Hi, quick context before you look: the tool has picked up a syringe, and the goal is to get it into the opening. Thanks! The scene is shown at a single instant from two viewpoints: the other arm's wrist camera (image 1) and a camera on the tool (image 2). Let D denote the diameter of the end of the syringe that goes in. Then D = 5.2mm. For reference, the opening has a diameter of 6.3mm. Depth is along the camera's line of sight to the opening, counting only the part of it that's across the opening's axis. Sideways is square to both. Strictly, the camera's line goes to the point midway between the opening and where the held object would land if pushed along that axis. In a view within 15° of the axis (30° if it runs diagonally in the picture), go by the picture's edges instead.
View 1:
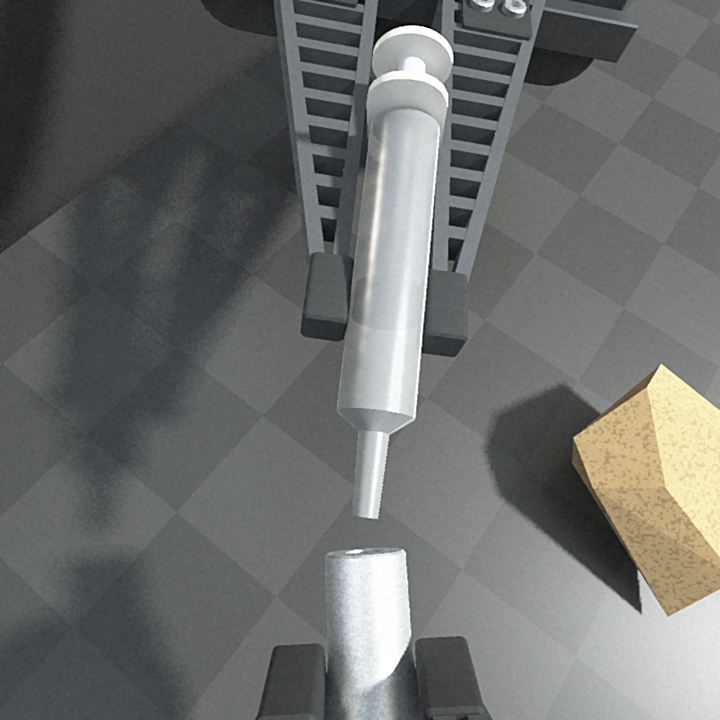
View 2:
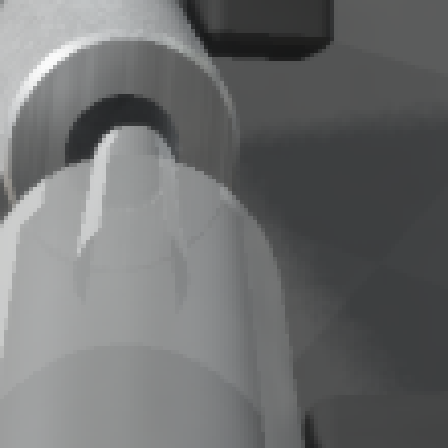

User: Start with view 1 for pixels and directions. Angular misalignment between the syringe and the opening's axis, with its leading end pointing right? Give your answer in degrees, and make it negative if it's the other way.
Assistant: -9.4
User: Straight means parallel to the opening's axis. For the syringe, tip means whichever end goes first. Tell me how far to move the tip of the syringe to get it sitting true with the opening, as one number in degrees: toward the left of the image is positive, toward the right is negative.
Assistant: -9.4°
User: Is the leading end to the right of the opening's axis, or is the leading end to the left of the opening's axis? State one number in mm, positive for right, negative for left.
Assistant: 0
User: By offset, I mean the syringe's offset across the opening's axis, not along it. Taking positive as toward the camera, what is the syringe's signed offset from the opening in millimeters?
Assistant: +1 mm
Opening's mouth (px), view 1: (364, 551)
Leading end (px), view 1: (365, 517)
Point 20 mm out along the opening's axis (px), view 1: (358, 428)
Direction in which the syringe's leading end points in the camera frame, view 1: [-0.11, 0.96, -0.24]
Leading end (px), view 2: (133, 166)
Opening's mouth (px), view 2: (122, 152)
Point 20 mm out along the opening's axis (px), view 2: (190, 317)
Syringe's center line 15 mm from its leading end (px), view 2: (131, 290)
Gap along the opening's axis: 5 mm
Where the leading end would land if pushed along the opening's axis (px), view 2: (117, 128)
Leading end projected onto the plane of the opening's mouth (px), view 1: (367, 552)
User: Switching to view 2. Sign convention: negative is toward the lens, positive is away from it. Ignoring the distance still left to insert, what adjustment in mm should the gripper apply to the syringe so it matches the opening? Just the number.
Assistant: 1
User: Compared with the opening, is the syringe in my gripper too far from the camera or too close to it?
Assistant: It's too close to the camera.
